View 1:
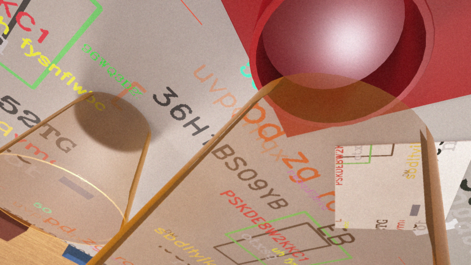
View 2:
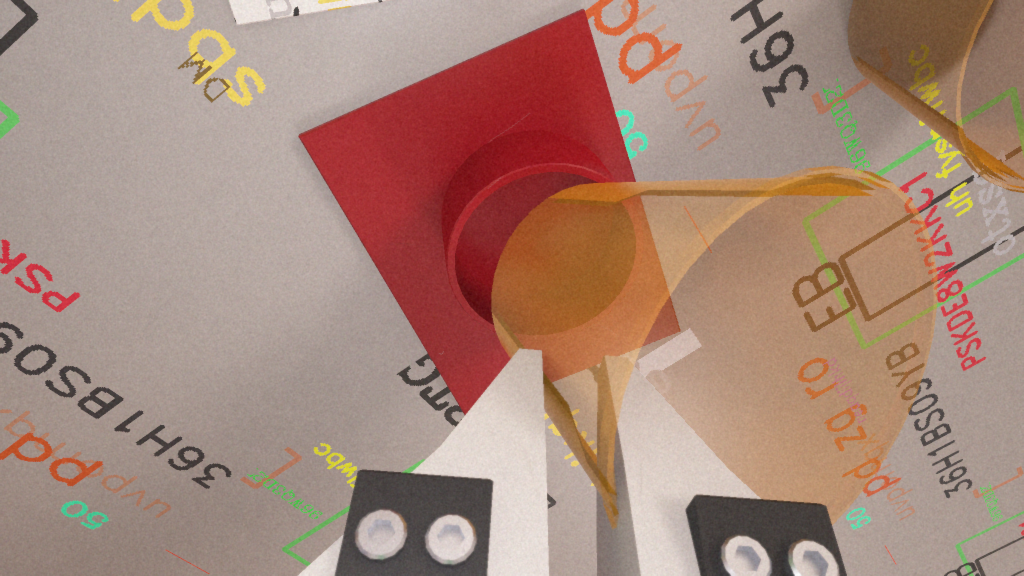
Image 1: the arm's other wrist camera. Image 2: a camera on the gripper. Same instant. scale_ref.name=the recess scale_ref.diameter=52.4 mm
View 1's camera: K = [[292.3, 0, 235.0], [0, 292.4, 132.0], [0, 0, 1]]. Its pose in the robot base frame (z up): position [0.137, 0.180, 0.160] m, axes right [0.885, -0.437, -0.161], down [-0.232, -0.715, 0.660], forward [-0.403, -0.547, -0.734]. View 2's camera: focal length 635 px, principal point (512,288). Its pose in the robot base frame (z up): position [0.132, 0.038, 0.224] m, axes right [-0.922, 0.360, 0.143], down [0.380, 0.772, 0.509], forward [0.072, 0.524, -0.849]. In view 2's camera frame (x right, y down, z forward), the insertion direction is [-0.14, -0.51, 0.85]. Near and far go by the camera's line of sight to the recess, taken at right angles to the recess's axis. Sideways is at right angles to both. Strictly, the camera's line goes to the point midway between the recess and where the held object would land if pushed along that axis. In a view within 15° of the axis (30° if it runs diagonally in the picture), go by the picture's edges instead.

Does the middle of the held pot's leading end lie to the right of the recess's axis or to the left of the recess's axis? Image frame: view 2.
Right
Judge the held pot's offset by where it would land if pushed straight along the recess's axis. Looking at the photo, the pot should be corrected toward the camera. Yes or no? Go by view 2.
No
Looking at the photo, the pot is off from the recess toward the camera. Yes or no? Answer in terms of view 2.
Yes
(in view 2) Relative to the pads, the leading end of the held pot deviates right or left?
Left
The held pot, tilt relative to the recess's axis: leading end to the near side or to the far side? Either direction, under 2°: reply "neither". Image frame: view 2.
Far side
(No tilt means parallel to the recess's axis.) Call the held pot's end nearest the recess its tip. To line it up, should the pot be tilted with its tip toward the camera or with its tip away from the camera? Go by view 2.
Tilt it 2° with its tip toward the camera.
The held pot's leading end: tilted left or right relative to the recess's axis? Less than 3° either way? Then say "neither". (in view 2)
Left
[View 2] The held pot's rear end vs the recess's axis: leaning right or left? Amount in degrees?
Right, 22°
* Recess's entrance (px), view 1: (334,61)
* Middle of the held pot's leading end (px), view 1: (329,144)
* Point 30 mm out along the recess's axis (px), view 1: (345,118)
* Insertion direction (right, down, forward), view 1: [0.16, -0.66, 0.73]
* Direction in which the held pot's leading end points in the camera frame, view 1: [0.46, -0.73, 0.50]
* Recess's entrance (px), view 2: (546,259)
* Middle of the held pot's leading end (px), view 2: (584,286)
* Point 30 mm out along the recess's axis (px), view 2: (570,317)
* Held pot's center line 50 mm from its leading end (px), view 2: (745,370)
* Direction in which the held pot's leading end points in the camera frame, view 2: [-0.46, -0.29, 0.84]
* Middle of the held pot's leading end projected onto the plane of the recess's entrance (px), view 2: (558,230)
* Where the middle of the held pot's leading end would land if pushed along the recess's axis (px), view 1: (322,84)
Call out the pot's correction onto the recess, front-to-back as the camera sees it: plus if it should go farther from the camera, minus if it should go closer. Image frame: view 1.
-7.9 mm
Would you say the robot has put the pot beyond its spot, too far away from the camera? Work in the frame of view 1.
Yes
